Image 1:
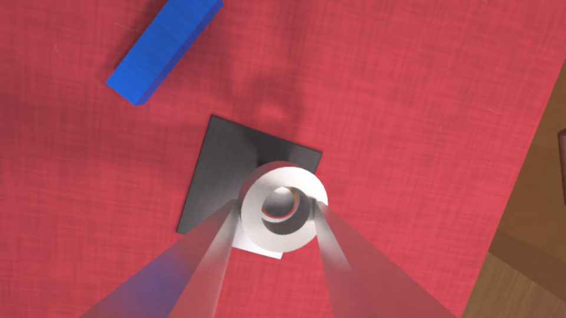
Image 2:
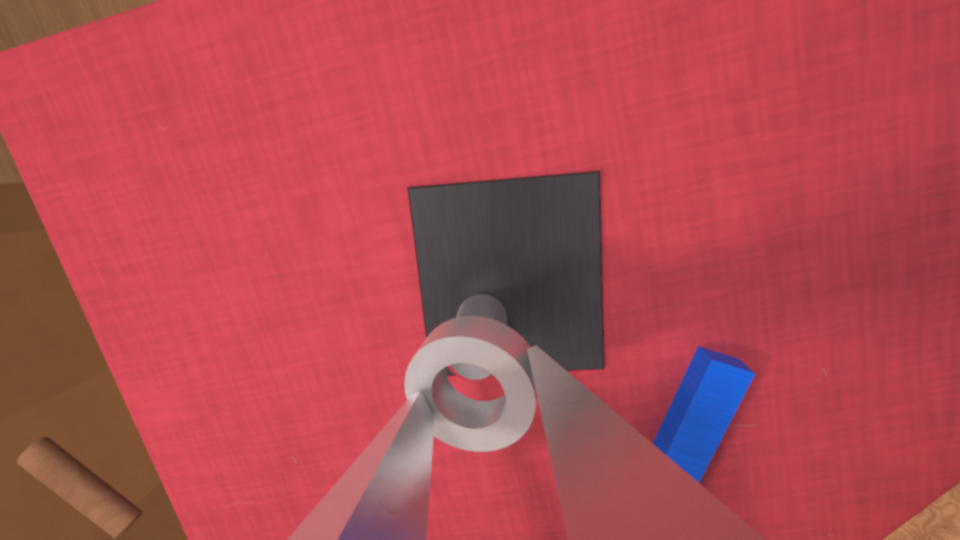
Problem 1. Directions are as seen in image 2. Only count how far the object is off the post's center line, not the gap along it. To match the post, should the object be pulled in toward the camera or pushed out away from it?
Pulled in
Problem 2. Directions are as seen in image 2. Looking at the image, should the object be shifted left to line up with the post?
Yes
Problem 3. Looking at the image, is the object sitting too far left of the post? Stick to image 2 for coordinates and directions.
No
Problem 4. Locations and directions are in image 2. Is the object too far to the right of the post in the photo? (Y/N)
Y
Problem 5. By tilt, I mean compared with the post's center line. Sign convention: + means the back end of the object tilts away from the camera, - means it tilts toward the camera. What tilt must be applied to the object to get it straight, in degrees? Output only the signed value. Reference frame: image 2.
-7
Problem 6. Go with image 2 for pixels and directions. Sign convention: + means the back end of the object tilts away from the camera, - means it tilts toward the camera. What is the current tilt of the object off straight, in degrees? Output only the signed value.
+7
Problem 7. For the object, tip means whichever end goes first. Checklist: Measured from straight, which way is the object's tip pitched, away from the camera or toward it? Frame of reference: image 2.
The tip is pitched 7° toward the camera.
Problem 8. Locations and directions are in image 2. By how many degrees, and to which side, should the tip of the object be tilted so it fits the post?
8° to the left
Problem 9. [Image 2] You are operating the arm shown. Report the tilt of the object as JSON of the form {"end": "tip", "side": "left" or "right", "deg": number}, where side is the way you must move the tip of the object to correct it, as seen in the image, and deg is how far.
{"end": "tip", "side": "left", "deg": 8}
